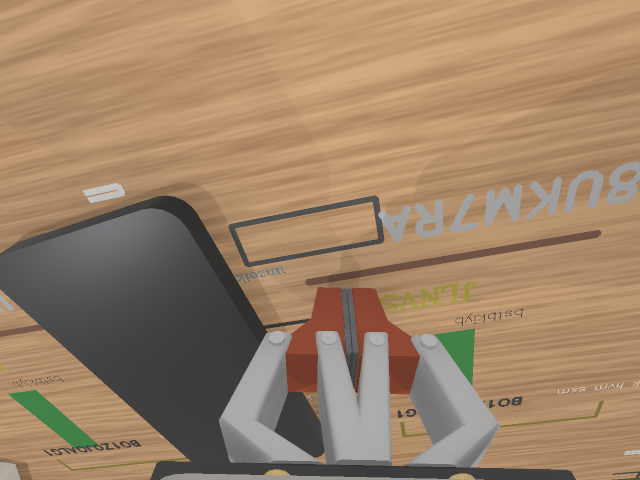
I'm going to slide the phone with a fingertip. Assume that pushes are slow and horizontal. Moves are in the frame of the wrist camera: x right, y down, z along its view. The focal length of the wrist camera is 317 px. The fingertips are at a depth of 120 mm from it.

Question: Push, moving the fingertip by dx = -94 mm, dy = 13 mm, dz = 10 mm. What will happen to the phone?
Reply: It slides, and turns counterclockwise by about 40° (seen from above).
